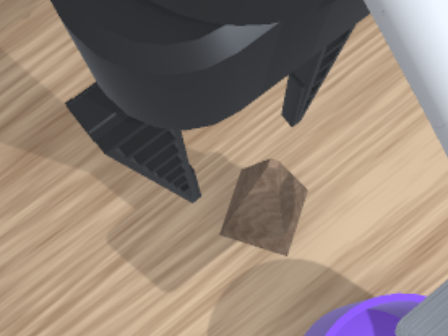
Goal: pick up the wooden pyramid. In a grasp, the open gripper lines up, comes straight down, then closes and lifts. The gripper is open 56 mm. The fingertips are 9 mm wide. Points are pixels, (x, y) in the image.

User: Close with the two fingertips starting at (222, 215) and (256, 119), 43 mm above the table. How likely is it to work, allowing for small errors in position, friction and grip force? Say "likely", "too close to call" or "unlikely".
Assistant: unlikely
